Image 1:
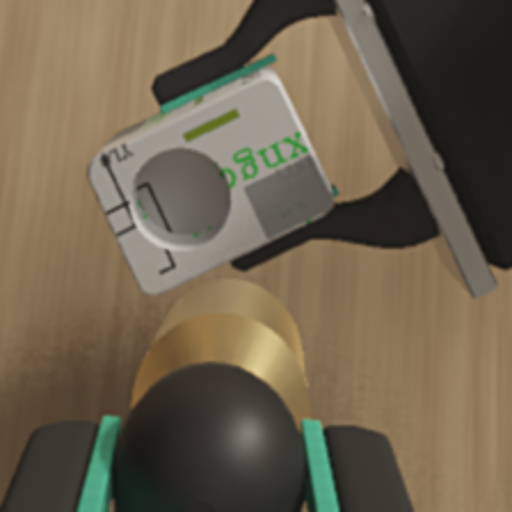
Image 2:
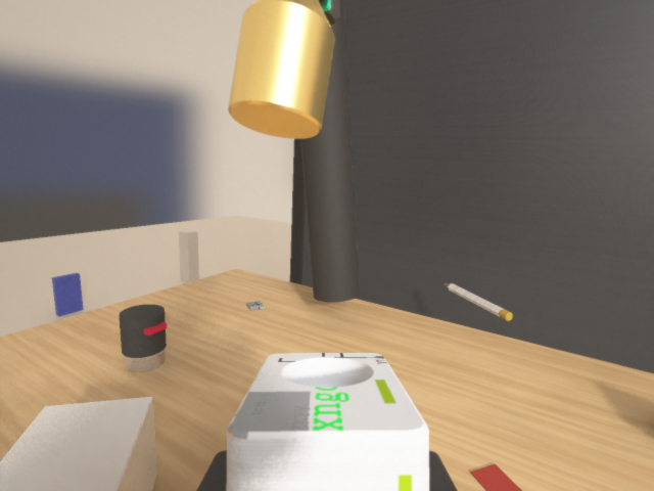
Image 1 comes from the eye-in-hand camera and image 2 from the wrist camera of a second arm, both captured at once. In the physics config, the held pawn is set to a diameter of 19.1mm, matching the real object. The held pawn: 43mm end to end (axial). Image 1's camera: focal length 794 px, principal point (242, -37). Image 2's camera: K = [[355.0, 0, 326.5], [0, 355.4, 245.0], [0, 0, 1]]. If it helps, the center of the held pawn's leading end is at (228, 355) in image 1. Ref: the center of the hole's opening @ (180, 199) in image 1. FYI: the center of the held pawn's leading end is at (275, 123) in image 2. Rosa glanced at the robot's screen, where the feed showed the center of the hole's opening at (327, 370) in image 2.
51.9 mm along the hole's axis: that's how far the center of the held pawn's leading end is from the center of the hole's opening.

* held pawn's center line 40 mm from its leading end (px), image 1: (204, 501)
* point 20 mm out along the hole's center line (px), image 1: (172, 228)
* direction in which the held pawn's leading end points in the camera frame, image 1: [0.03, 0.19, 0.98]
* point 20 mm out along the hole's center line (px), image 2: (327, 277)
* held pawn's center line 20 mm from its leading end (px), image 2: (290, 27)
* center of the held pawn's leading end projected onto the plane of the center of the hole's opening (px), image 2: (274, 379)
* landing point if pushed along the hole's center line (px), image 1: (230, 236)
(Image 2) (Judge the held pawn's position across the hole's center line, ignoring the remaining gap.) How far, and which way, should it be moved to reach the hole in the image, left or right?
11.1 mm right
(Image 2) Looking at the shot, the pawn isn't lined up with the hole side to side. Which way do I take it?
Right
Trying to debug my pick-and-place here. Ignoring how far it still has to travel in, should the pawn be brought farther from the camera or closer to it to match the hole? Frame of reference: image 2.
Farther
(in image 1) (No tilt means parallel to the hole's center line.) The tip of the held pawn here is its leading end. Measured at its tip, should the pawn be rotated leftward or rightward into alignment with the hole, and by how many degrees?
Leftward, 4°
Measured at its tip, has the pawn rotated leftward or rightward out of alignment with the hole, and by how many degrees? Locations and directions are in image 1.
Rightward, 4°
